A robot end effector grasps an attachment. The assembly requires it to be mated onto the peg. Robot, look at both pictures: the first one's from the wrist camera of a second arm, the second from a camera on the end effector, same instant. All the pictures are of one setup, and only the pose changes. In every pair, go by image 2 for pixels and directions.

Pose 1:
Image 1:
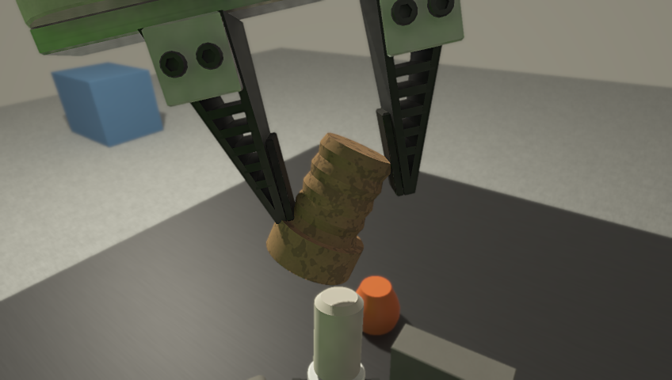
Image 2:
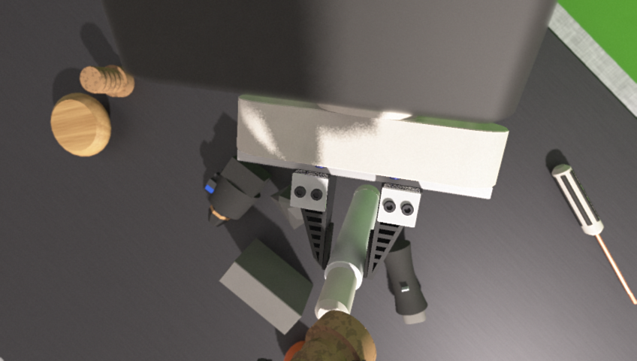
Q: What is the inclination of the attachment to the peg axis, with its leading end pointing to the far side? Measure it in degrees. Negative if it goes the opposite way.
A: -5
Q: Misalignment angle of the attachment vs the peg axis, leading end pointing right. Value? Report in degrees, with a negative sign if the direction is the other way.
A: +22
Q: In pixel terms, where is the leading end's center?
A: (347, 339)

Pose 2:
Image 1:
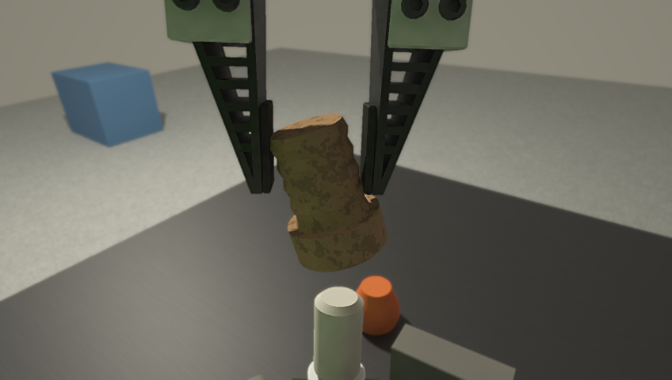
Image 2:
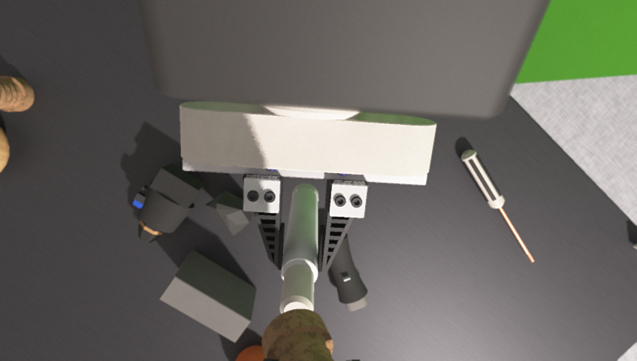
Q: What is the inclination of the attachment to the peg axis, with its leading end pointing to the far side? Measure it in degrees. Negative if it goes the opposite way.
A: +5
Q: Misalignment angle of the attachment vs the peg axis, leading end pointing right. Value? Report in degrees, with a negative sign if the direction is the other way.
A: -17
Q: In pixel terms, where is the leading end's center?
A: (294, 335)

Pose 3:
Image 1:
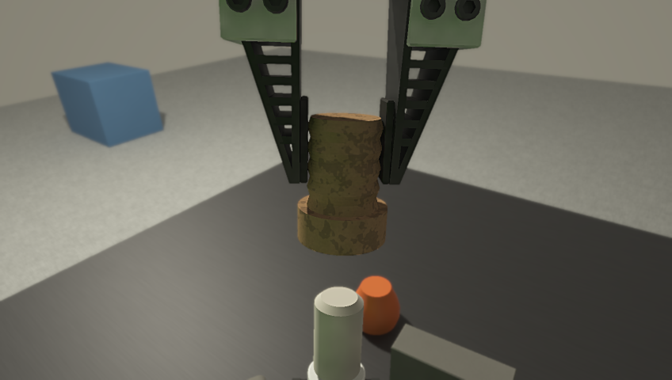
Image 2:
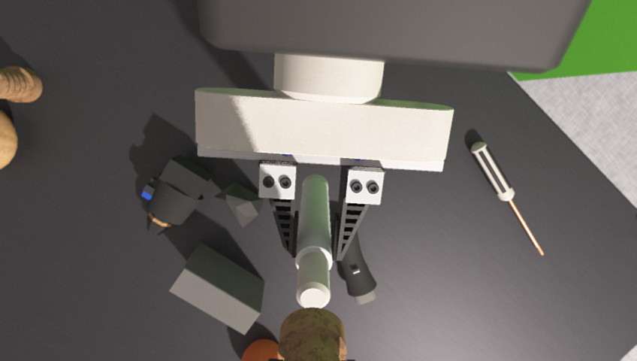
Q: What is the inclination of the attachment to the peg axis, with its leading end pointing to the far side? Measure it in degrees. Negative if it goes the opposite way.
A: 0
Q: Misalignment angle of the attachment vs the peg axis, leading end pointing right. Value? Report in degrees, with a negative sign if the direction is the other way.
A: 0
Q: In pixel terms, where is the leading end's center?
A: (312, 332)
